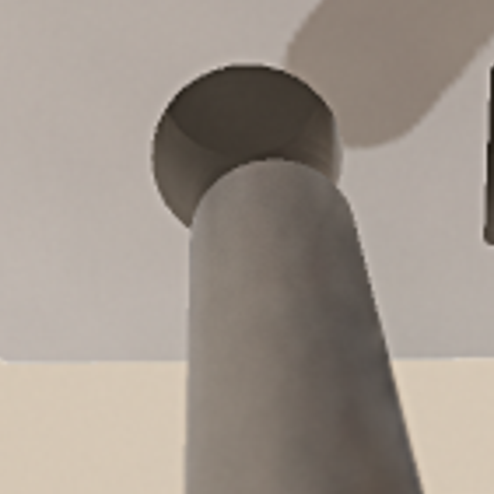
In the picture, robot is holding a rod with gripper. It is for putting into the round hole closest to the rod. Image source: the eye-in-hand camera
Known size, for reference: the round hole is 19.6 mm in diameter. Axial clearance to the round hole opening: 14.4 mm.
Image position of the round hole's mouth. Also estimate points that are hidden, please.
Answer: (247, 157)
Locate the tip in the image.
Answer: (272, 232)
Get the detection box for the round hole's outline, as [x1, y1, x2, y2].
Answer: [152, 65, 342, 246]
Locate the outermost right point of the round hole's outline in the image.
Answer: (342, 148)
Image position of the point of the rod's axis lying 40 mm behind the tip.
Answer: (293, 417)
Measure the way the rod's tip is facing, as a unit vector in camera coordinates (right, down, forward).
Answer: [-0.03, -0.28, 0.96]
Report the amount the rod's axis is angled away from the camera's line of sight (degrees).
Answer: 20°
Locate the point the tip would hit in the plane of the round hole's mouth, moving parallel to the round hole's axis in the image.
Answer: (267, 184)
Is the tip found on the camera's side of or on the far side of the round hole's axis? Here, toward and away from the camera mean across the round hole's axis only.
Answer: far side
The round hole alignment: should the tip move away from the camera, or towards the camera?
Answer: towards
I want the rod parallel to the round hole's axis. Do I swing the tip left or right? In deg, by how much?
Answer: 0°
